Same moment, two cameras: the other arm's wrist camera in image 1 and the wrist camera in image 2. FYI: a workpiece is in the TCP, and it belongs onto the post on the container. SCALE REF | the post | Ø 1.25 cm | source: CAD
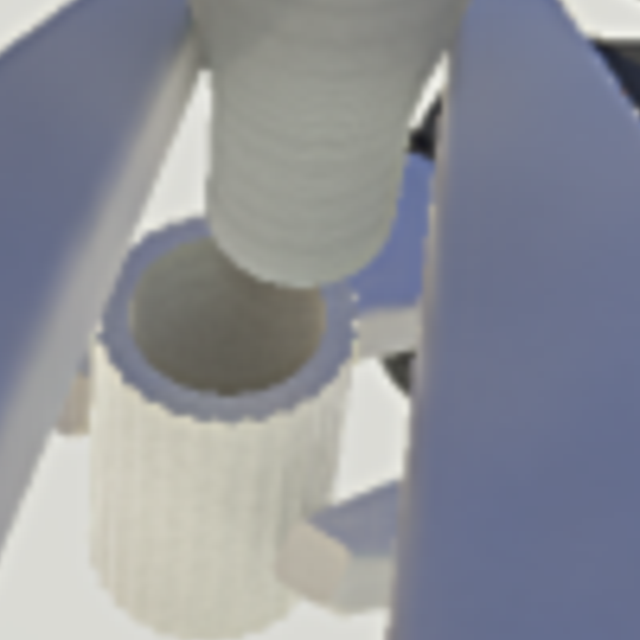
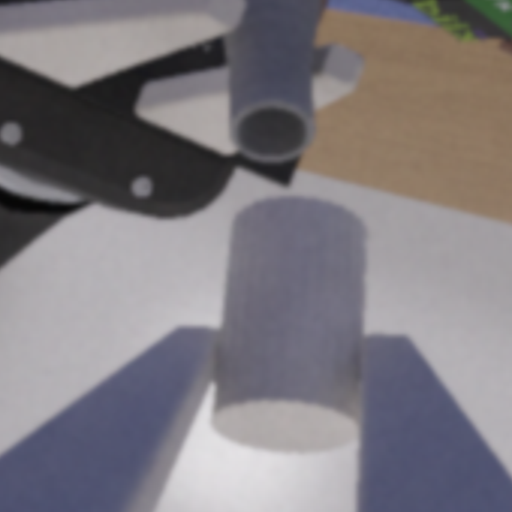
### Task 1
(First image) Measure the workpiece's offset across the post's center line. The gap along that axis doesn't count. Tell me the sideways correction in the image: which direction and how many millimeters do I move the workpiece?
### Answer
Right, 4.2 mm

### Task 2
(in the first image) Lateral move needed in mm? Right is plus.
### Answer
4.2 mm

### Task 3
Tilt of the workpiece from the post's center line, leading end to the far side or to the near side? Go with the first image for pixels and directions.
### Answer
Far side

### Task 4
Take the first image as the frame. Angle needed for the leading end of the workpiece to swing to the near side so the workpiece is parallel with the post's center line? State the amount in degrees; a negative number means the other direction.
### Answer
11

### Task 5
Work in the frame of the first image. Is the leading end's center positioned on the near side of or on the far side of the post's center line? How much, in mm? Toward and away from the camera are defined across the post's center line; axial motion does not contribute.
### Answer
Near side, 0.3 mm
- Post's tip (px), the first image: (300, 202)
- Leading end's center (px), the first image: (227, 313)
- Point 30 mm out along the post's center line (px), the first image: (277, 396)
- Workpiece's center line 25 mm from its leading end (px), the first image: (210, 512)
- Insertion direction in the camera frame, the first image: [0.13, -0.59, -0.80]
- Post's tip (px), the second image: (272, 132)
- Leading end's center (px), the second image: (299, 231)
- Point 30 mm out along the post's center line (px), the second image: (276, 303)
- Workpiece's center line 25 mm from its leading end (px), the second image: (286, 404)
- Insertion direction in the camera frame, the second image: [-0.07, -0.78, 0.62]
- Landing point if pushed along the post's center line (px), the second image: (296, 143)
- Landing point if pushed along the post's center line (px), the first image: (236, 201)
